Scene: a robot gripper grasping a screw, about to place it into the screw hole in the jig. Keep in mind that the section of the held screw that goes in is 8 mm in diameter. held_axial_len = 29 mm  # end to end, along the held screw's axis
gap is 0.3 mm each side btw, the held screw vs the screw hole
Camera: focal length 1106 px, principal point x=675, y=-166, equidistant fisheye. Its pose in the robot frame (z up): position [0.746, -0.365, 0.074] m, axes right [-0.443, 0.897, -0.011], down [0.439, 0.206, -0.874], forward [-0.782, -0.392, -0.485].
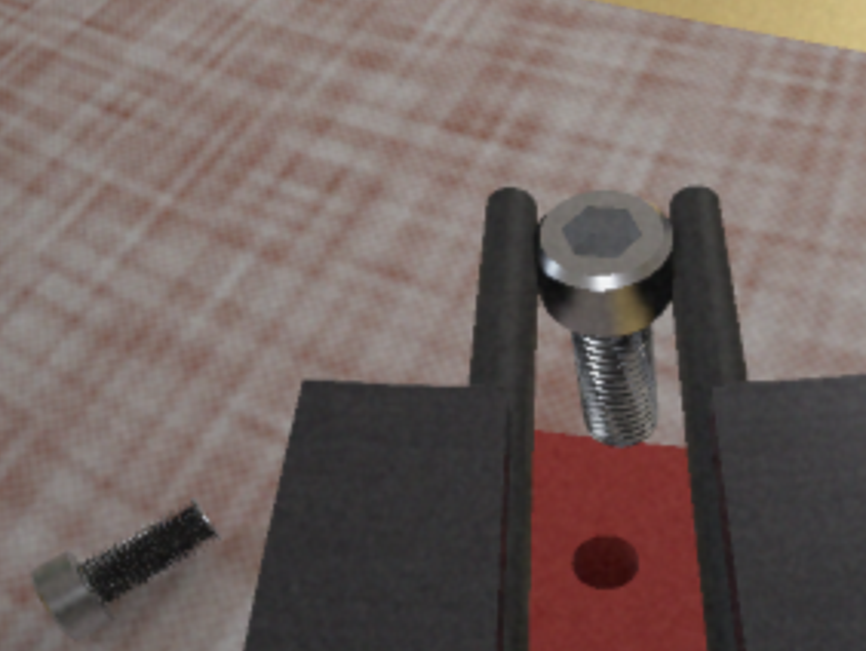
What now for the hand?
Move the screw 3.0 mm to the left and 1.7 mm further from the camera. Then guide it straight in.

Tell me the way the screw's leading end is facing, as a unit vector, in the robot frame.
[0.06, 0.05, -1.00]

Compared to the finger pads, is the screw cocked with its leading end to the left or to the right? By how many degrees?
Right, 3°

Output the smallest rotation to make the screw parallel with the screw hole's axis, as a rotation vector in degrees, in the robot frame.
[-1, -2, 0]

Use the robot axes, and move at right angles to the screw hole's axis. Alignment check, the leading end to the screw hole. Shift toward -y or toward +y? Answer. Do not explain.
-y

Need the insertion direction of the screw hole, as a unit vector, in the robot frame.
[0.10, 0.03, -0.99]

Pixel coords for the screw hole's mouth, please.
x=605, y=562

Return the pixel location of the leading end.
x=621, y=419

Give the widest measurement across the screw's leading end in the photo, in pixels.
73 px

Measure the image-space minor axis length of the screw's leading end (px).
57 px

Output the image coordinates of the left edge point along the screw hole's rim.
x=572, y=563

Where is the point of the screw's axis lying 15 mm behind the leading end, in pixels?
x=611, y=331

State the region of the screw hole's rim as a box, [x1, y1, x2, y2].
[572, 535, 639, 590]

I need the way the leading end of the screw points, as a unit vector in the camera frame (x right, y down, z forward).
[0.03, 0.91, 0.42]

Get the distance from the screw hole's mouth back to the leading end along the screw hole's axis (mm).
34.5 mm

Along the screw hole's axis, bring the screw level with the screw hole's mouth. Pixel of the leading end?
x=630, y=571
